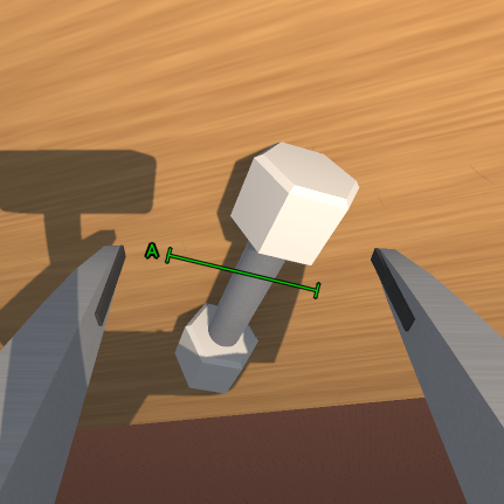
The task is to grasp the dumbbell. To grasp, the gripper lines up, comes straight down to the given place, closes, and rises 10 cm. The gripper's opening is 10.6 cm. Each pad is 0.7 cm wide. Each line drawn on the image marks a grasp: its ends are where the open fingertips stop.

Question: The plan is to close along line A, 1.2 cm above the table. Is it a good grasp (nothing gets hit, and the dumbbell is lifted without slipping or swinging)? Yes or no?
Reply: Yes
